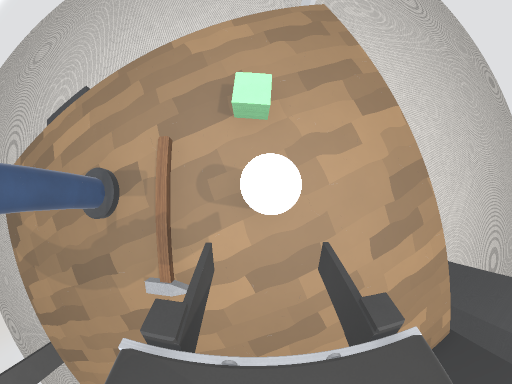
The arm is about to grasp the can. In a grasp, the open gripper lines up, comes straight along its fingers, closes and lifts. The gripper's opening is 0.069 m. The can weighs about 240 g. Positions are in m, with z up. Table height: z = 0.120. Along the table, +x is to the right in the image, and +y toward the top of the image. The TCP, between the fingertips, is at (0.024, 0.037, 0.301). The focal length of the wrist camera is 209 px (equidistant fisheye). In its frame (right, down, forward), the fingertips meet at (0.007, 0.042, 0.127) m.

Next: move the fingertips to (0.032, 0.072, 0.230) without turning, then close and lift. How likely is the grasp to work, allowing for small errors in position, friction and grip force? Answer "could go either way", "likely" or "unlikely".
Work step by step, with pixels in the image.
Open fingertips: (235, 202) and (306, 203)
Their height above the table: 0.110 m
Way in: clear.
The fingers overlap it by 0.026 m from their tips.
Width at the pads: 0.050 m
Once gripped, the pads press on it about 15° from head-on.
Weight: about 240 g
Center of mass: (266, 189)
The pads can hold that.
Answer: likely
